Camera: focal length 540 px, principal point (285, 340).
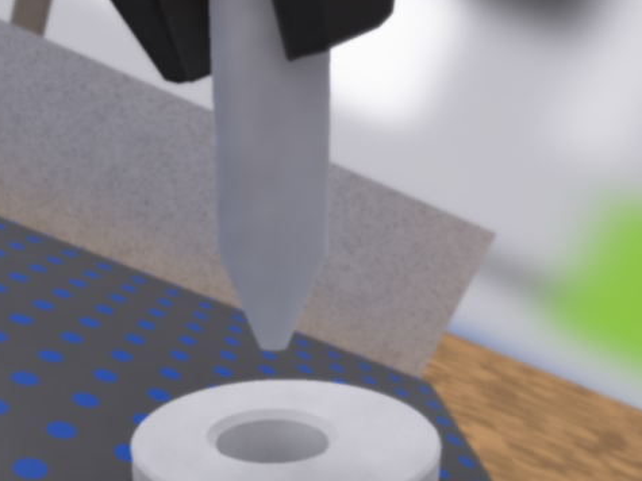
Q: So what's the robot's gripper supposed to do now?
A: It's lined up and straight, so guide it straight in.
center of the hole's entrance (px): (272, 432)
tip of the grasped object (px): (273, 347)
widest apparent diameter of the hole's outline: 114 px
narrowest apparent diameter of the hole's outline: 47 px
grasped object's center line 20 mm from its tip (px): (272, 203)
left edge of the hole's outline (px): (215, 433)
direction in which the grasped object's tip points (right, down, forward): [0.00, 0.97, 0.25]
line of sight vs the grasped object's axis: 75.0°
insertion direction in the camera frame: [0.00, 0.97, 0.25]
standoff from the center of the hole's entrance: 13.2 mm
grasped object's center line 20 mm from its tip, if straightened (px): (272, 203)
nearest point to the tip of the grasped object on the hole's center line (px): (272, 347)
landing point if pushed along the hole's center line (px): (273, 432)
